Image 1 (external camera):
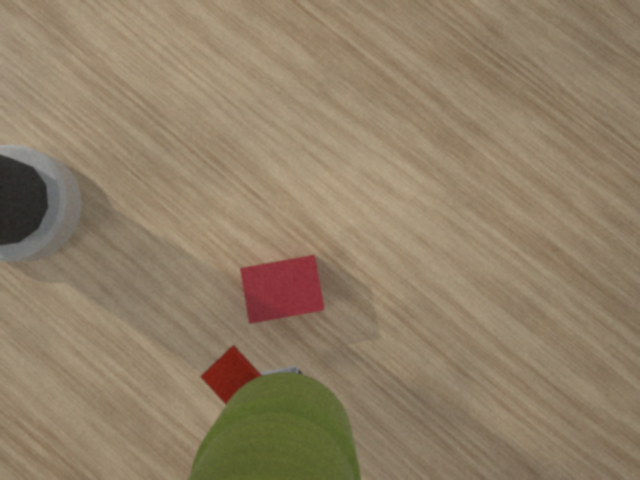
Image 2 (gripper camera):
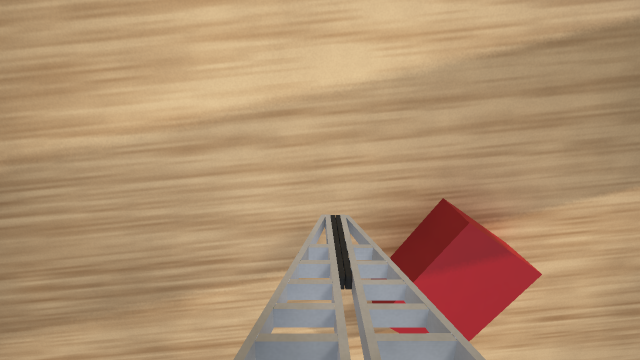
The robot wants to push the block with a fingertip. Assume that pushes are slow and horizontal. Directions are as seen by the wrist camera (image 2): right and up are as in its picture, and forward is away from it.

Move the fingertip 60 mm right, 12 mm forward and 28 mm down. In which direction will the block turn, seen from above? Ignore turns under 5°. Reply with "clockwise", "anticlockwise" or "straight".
clockwise

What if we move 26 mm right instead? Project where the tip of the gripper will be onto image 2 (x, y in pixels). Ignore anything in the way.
(401, 219)

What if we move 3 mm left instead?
(327, 219)
